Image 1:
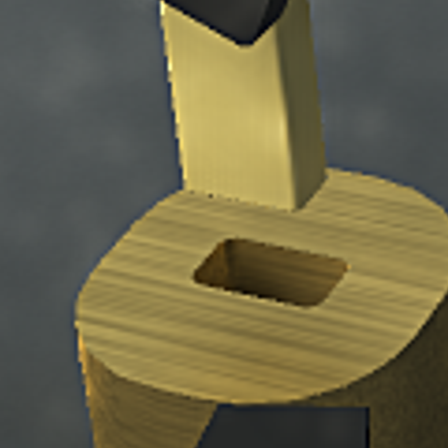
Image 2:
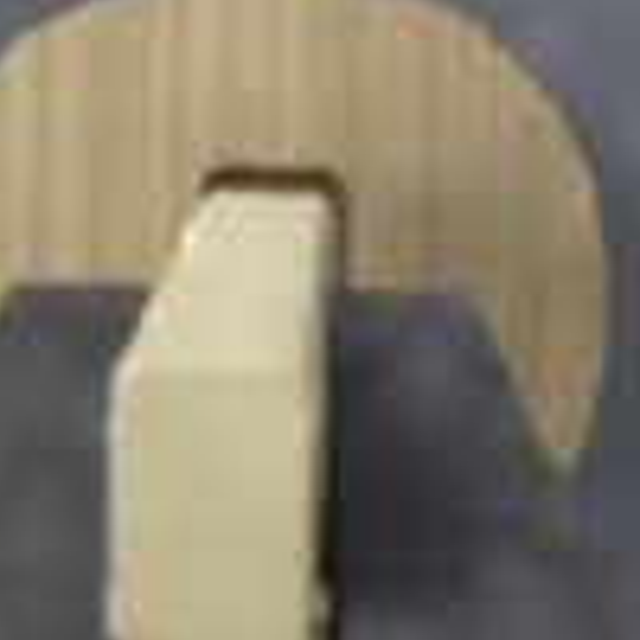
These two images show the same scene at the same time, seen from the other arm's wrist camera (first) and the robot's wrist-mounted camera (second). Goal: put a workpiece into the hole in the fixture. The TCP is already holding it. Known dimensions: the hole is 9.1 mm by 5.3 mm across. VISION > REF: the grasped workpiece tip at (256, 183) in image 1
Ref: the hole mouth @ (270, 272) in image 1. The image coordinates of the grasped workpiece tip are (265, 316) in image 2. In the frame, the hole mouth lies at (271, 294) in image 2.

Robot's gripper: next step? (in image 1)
It's lined up and straight, so push it straight in.

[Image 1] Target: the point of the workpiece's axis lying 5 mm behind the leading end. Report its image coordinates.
(248, 115)

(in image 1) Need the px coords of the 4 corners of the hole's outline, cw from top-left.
(225, 235), (354, 262), (316, 310), (185, 282)

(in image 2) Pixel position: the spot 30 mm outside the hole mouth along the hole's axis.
(233, 463)

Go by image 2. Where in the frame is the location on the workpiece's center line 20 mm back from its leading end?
(239, 429)

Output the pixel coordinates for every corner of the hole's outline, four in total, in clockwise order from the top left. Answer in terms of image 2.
(197, 163), (349, 167), (344, 426), (192, 422)

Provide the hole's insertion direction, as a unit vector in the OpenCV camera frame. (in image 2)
[0.06, -0.02, 1.00]

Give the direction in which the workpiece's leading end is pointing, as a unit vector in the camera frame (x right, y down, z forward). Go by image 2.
[0.06, -0.02, 1.00]

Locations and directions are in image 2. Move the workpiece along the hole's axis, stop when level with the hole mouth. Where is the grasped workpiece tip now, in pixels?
(271, 288)

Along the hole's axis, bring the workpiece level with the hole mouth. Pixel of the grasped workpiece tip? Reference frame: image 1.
(267, 271)
